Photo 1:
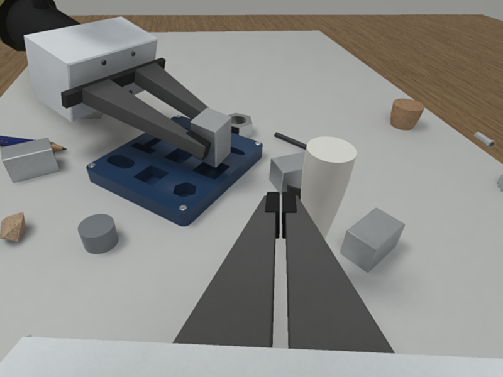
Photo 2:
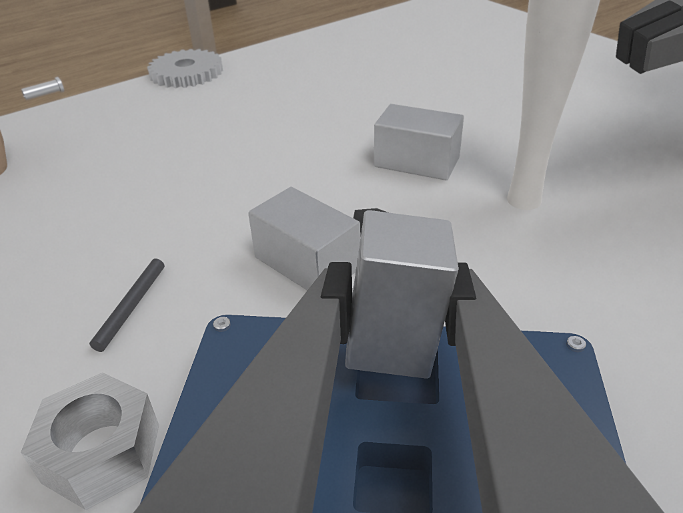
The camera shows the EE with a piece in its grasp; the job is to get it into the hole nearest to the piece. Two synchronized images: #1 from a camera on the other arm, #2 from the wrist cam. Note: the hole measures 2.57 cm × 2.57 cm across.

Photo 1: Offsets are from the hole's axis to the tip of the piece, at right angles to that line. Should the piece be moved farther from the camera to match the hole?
No
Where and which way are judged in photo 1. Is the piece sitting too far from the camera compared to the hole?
Yes
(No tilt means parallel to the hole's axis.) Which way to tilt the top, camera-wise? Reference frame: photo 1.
Away from the camera.
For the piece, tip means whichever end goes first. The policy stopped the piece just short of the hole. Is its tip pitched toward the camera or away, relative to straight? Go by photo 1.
Its tip is pitched away from the camera.
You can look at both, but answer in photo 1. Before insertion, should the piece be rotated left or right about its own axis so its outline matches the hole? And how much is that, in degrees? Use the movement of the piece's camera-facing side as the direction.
Left, 2 degrees
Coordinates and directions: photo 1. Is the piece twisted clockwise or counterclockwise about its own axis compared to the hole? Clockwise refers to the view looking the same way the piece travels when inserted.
Counterclockwise
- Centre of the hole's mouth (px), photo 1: [211, 168]
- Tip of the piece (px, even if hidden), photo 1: [211, 154]
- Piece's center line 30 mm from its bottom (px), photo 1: [211, 128]
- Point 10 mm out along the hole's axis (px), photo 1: [211, 159]
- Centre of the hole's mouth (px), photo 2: [398, 368]
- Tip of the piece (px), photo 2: [387, 345]
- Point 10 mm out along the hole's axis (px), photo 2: [399, 347]
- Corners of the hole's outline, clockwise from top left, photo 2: [361, 336], [437, 341], [439, 404], [354, 399]
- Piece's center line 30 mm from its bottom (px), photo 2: [403, 265]
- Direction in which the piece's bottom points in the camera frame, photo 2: [-0.10, 0.82, 0.56]
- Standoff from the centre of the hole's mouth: 12 mm
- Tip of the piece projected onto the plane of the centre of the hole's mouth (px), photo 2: [386, 371]
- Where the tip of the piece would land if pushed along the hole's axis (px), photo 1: [212, 166]
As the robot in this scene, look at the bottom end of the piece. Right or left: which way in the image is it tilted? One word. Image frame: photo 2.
left
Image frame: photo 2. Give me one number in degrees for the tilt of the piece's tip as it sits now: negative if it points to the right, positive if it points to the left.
+7°
